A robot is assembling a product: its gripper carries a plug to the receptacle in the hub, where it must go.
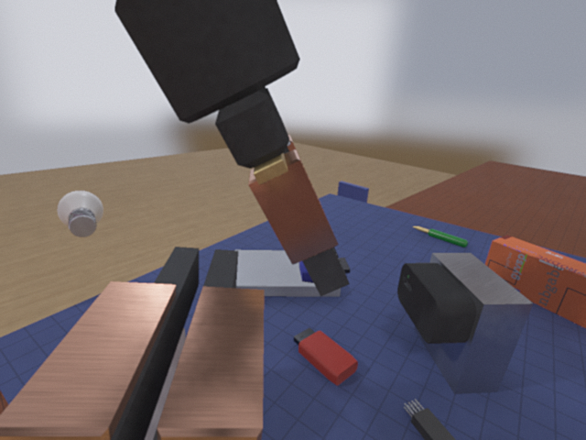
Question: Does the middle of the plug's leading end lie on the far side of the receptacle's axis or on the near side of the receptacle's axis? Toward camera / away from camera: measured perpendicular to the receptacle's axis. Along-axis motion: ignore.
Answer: near side
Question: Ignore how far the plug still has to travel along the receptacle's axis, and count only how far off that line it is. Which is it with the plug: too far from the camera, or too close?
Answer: Too close to the camera, 7 mm.
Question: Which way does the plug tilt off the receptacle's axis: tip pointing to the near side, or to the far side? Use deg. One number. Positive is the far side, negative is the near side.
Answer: -2
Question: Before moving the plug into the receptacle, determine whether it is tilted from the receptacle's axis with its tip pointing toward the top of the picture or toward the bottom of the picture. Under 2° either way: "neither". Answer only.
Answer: up
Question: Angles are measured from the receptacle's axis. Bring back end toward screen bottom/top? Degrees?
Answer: Toward screen top, 4°
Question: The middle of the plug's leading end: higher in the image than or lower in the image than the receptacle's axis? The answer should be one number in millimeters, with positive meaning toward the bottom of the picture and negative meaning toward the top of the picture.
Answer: -12
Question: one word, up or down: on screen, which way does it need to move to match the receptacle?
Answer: down
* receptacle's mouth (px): (407,283)
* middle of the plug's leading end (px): (347,266)
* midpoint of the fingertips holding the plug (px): (329,271)
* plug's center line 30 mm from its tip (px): (301,270)
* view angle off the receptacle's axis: 65°
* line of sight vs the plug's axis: 77°
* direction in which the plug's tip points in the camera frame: [0.99, -0.07, 0.08]
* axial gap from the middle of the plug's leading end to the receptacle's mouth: 43 mm
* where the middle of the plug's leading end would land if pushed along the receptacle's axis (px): (410,265)
